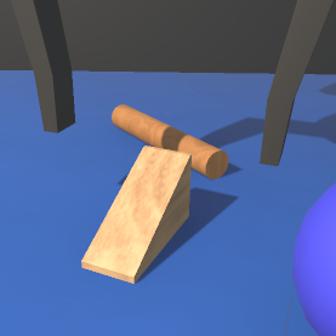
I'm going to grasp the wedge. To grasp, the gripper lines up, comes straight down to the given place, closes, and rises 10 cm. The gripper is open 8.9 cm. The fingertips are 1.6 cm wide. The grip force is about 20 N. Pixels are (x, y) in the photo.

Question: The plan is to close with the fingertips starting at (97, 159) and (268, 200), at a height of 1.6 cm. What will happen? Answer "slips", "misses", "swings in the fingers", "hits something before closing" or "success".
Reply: success
